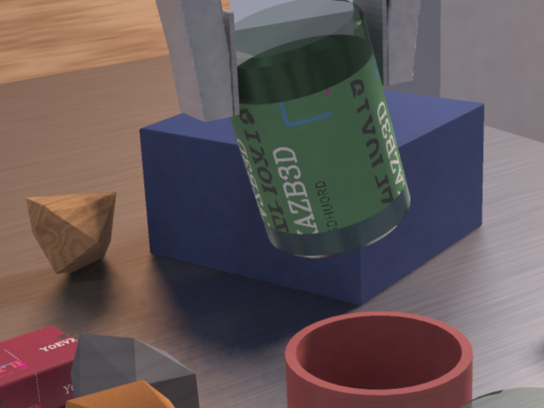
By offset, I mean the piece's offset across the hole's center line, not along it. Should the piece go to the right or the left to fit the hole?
It should go to the right.

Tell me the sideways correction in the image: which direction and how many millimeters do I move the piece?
Right, 10.7 mm

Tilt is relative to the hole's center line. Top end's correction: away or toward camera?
away

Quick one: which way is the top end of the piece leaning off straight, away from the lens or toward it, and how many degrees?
Toward the lens, 9°

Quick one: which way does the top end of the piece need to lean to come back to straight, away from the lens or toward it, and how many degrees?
Away from the lens, 9°

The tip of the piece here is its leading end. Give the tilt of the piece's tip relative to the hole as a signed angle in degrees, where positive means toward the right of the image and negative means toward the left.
+13°

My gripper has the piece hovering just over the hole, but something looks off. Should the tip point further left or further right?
Further left.

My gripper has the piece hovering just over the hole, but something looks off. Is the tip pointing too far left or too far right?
Too far right.

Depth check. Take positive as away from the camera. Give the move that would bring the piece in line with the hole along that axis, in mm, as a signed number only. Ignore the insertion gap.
-7.9

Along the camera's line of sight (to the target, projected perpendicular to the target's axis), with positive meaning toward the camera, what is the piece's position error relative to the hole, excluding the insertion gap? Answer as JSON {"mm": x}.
{"mm": -7.9}
